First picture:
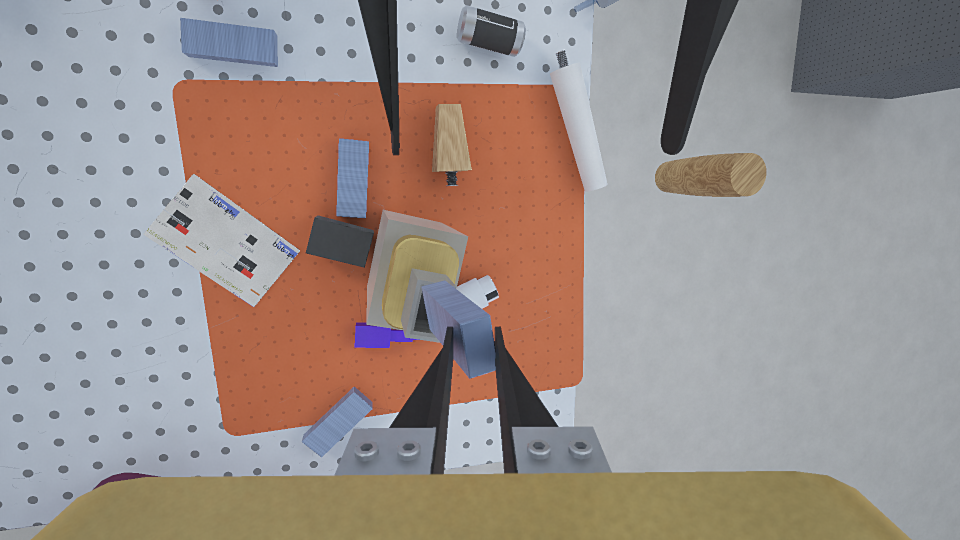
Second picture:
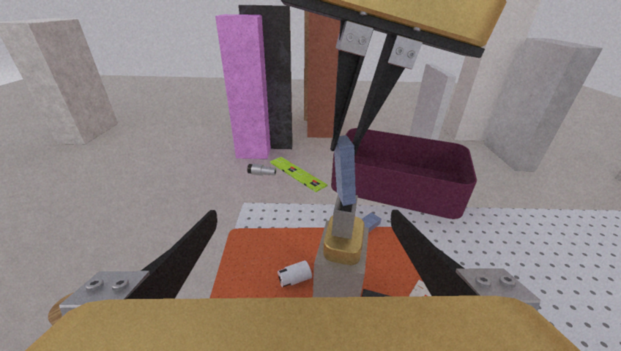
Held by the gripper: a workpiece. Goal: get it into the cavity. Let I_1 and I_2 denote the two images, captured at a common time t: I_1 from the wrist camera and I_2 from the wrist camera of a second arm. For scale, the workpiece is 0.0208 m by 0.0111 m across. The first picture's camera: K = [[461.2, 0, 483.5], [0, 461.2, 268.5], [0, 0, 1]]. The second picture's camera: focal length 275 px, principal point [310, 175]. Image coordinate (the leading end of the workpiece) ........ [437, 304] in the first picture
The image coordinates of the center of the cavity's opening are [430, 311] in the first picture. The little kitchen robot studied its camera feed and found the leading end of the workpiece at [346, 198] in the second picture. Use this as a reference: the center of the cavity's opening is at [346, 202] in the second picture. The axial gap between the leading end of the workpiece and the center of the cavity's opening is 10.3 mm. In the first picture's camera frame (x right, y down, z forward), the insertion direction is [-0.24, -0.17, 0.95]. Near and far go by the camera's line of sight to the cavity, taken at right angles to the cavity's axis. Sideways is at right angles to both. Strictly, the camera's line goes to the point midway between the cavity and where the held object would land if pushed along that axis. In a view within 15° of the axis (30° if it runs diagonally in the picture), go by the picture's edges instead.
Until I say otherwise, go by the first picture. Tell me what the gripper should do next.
Swing the workpiece's rear end 6° left and 5° toward the camera, pivoting on its tip. Turn it 23° clockwise, as seen from its rear end. Shift the workpiece 4.1 mm left and 4.7 mm away from the camera. Then guide it straight in.

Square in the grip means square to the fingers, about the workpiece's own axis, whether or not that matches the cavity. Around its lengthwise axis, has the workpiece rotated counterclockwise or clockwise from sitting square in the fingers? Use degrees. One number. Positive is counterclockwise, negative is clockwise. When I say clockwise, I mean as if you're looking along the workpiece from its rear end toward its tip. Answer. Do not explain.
10
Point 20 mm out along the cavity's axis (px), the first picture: [436, 324]
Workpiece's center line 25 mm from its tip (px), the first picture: [453, 321]
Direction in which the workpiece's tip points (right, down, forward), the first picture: [-0.36, -0.20, 0.91]
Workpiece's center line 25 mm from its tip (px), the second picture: [344, 173]
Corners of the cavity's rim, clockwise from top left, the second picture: [341, 195], [353, 197], [351, 211], [337, 209]
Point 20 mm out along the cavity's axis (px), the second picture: [348, 185]
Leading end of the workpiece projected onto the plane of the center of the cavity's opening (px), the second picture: [345, 207]
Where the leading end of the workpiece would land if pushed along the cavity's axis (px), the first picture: [434, 299]

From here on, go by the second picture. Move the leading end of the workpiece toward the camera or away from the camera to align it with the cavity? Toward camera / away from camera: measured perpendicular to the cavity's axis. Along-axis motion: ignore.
Away

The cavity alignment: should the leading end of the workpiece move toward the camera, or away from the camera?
Away
